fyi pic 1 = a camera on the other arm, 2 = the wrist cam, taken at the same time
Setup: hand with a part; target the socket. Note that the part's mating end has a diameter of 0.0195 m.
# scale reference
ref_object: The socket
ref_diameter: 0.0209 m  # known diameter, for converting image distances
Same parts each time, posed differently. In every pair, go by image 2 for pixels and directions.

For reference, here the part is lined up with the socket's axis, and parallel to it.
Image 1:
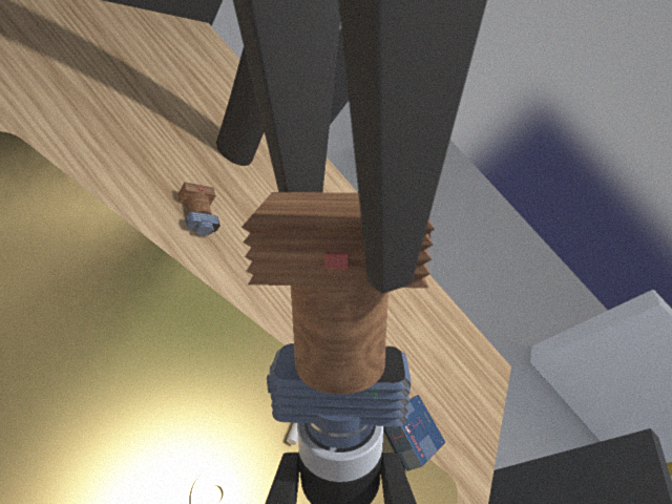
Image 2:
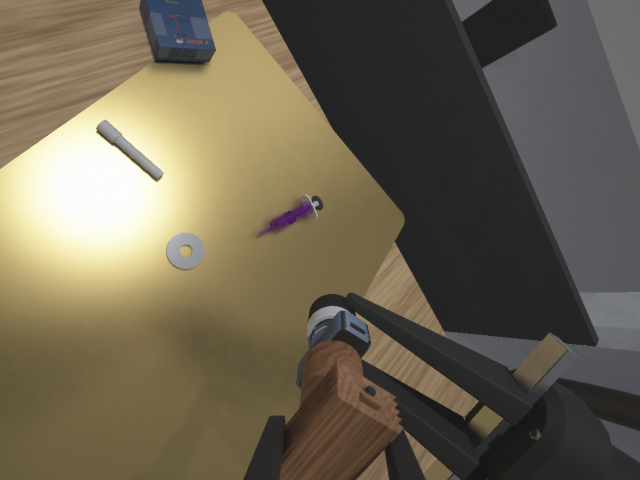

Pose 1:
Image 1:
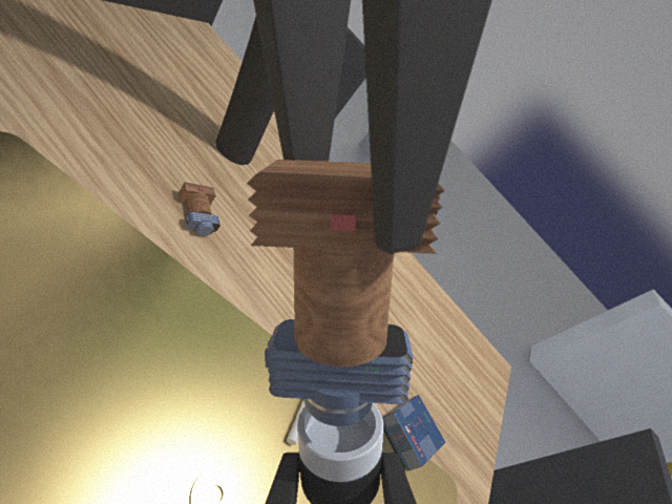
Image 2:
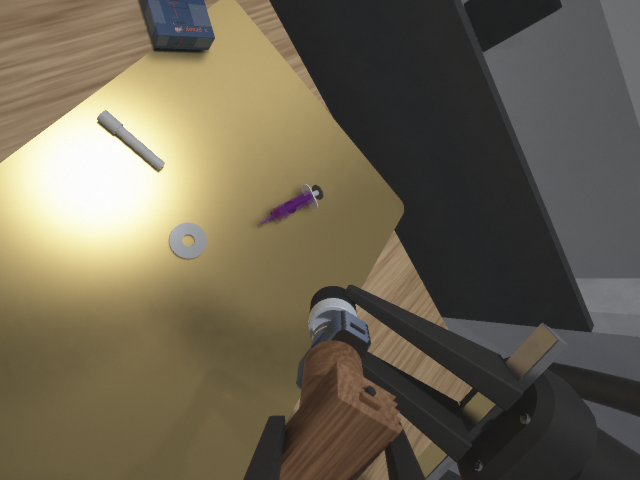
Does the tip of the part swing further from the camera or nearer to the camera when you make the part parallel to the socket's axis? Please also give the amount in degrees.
Nearer, 2°
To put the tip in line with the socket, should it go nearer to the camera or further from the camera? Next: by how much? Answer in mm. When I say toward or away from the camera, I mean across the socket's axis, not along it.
Nearer, 0.4 mm
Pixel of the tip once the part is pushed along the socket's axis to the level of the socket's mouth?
(332, 329)

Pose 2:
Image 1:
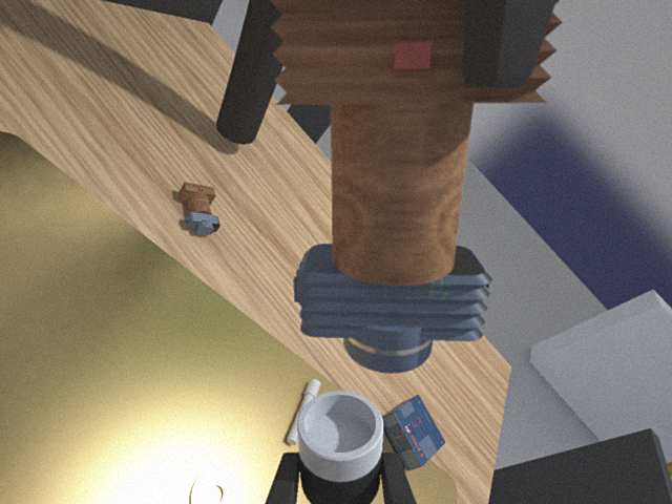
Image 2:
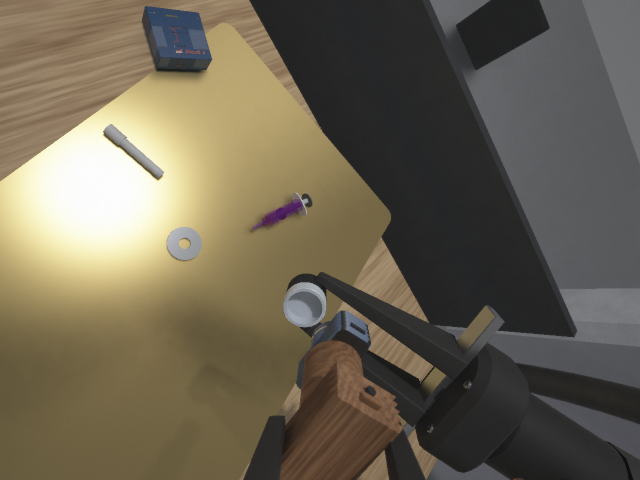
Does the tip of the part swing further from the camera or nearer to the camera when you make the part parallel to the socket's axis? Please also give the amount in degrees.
0°
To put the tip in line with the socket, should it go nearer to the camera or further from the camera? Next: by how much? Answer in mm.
Further, 3.6 mm
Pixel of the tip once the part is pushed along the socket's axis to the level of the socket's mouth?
(332, 304)

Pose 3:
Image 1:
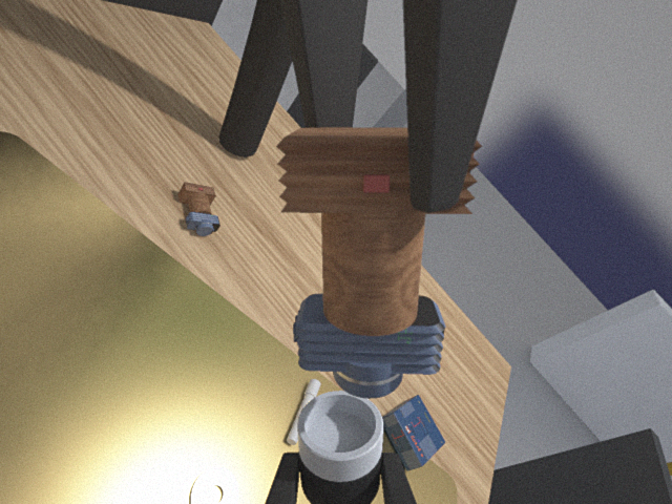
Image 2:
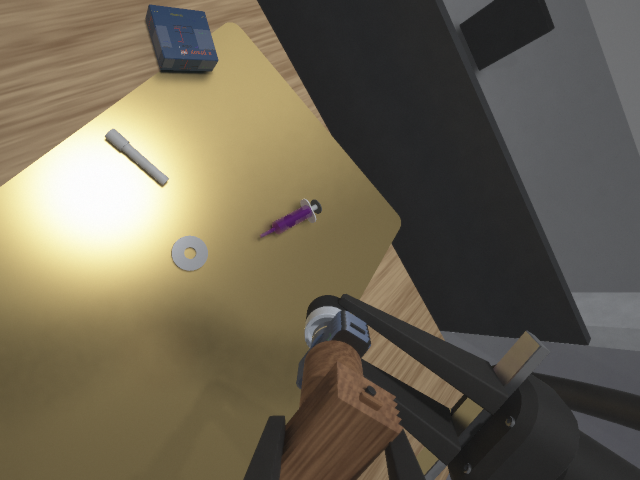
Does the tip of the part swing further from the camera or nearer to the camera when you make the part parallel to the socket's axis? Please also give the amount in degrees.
0°
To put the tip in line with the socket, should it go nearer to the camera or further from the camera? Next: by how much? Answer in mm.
Further, 7.7 mm
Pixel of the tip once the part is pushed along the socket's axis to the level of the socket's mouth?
(332, 322)

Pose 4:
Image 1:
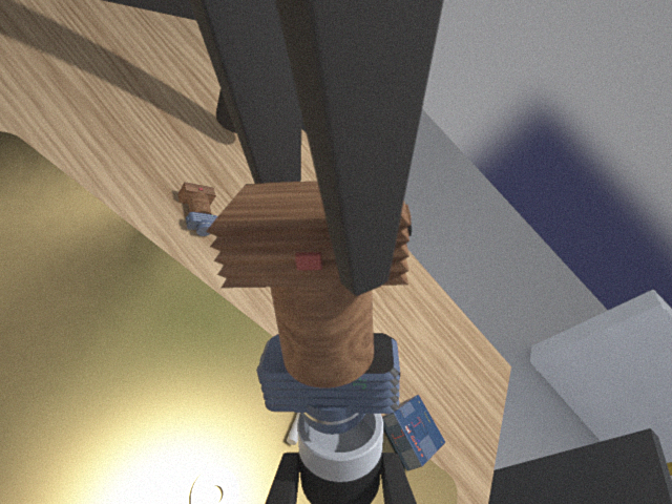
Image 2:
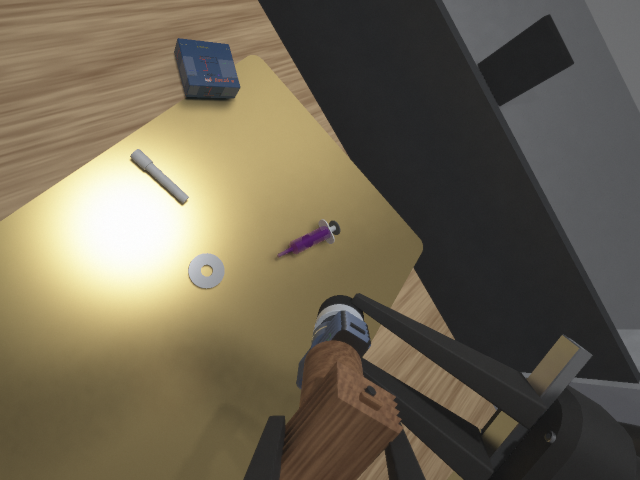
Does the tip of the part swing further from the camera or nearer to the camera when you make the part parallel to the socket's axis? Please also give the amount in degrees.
Further, 6°
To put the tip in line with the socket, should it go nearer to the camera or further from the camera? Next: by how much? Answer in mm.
Nearer, 0.6 mm
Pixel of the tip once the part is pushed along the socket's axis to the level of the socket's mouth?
(332, 335)

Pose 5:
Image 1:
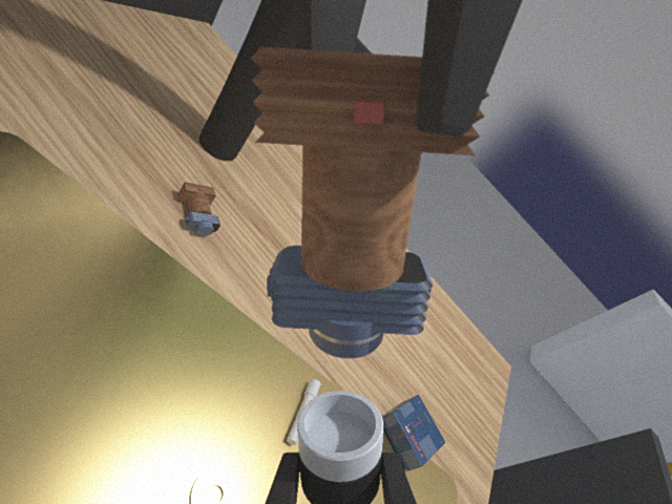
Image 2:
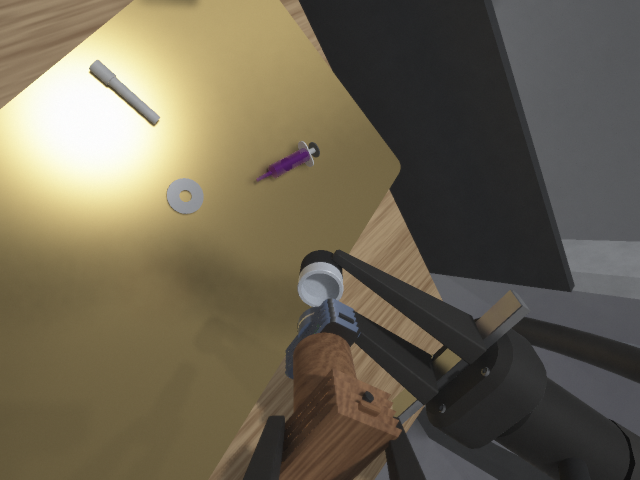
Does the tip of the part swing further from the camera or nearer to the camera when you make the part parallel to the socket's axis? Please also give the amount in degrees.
Nearer, 1°
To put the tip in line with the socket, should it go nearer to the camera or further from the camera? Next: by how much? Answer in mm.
Further, 1.8 mm
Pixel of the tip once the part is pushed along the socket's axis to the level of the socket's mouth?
(320, 286)
